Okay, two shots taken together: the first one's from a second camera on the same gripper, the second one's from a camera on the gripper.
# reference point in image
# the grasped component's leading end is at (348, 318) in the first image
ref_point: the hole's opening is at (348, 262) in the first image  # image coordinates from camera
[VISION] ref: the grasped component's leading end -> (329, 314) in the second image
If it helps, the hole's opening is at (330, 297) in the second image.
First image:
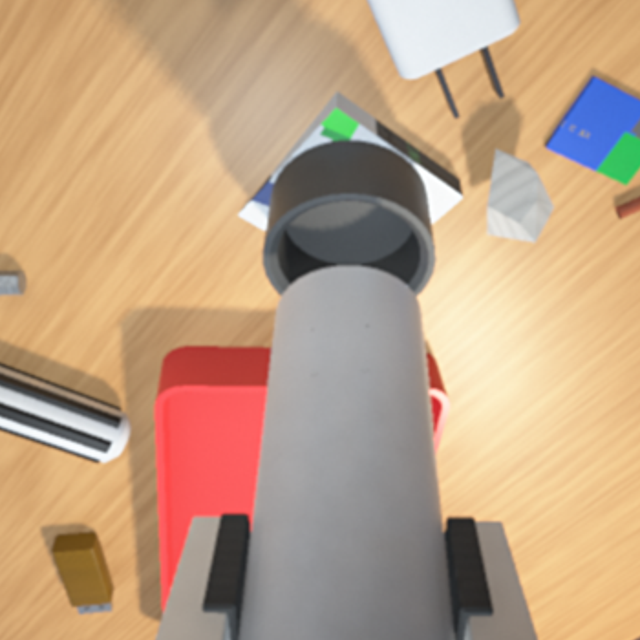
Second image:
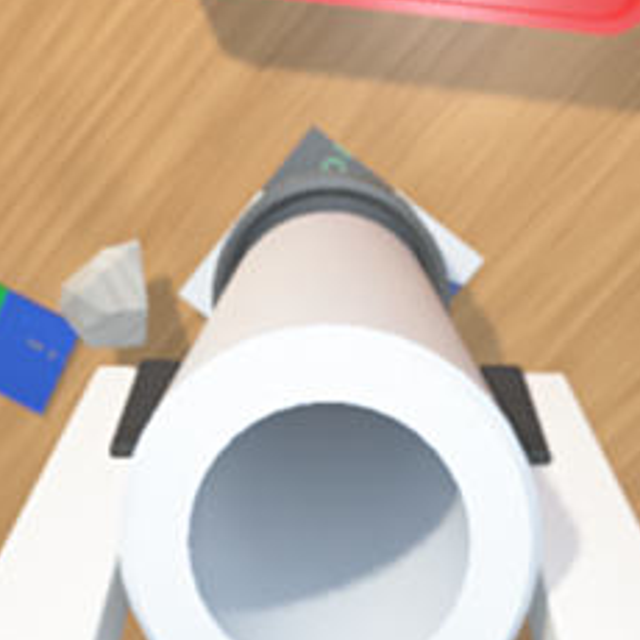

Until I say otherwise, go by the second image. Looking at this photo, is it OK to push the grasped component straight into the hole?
Yes. It's lined up and straight, so push it straight in.
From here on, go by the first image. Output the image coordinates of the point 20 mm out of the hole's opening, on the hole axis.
(348, 317)
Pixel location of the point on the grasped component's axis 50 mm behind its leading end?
(347, 508)
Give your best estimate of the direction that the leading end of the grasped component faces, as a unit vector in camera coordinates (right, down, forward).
[0.01, -0.66, 0.75]
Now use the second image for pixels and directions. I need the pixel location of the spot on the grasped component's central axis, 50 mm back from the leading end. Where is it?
(329, 390)
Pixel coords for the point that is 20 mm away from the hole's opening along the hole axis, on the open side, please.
(330, 317)
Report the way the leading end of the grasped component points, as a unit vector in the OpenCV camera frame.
[0.02, -0.03, 1.00]
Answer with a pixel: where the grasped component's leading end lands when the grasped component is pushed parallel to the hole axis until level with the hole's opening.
(330, 294)
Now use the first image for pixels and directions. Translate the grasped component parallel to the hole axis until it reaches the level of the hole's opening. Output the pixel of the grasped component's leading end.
(349, 263)
